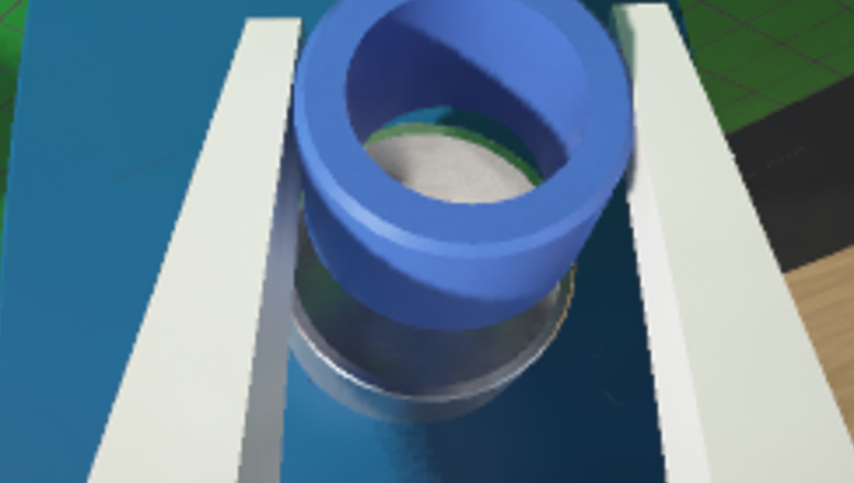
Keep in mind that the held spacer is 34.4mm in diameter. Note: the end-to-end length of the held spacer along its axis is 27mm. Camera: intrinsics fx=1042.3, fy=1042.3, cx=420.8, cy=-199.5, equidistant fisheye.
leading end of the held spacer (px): (447,194)
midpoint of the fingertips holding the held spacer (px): (457,35)
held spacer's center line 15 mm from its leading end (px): (458,142)
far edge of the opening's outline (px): (470,142)
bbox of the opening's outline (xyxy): [291, 134, 562, 386]
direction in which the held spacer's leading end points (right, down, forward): [-0.06, 0.70, 0.72]
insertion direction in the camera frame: [-0.10, 0.67, 0.74]
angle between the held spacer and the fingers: 76°
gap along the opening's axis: 2.22 cm
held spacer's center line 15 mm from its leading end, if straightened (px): (464,146)
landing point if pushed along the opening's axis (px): (427,249)
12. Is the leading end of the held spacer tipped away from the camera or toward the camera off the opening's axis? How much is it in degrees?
1° toward
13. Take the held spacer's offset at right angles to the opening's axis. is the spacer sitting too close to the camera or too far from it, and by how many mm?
too far from the camera, 0.9 mm
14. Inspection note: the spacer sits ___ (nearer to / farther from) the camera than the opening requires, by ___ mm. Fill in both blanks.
Farther from, 0.9 mm
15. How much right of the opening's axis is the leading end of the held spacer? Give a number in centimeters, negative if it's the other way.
-0.04
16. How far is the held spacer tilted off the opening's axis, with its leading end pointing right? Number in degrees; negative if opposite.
3
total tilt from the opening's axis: 3°
